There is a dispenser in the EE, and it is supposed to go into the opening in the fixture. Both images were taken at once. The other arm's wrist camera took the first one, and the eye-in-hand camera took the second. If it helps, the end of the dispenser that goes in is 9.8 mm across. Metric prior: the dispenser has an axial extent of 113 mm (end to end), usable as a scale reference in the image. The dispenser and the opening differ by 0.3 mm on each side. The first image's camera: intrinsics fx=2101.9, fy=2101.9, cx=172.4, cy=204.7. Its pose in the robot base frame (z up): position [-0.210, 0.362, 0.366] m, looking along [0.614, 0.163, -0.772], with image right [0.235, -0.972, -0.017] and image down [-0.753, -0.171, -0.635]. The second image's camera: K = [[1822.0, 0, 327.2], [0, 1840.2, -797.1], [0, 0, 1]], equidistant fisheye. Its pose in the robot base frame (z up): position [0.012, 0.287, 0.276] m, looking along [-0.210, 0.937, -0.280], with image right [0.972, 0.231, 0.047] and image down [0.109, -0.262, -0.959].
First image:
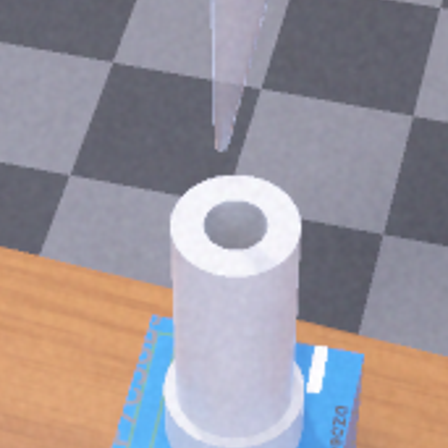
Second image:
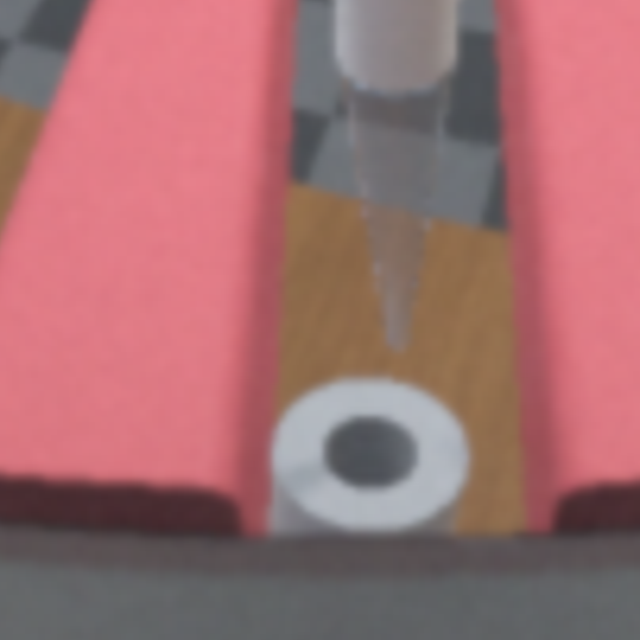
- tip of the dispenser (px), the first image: [221, 146]
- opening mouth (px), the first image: [235, 224]
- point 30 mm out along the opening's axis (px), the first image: [236, 98]
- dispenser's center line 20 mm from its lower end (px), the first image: [231, 65]
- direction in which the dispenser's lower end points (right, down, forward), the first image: [-0.05, 0.58, 0.82]
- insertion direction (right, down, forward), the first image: [0.02, 0.64, 0.77]
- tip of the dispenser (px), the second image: [397, 344]
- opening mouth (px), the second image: [370, 452]
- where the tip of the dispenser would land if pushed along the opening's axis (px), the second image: [386, 436]
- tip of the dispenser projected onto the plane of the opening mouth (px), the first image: [221, 216]
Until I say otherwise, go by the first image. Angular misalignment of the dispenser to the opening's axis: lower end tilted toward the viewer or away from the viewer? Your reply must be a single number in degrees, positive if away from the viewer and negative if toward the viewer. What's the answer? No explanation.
+4
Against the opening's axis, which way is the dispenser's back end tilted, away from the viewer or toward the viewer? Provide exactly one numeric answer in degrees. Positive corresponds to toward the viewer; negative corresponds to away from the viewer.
+4
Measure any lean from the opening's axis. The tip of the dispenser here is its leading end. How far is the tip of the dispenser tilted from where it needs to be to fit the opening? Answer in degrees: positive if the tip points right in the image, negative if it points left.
-4°
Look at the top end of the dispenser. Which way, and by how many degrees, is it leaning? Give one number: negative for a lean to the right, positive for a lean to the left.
-4°
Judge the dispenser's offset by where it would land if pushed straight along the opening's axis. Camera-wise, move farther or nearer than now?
Nearer
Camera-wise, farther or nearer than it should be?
Farther
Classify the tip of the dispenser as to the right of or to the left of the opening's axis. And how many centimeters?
0.23 cm left
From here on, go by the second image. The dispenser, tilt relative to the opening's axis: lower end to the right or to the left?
right
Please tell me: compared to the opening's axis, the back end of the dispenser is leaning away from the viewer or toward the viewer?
toward
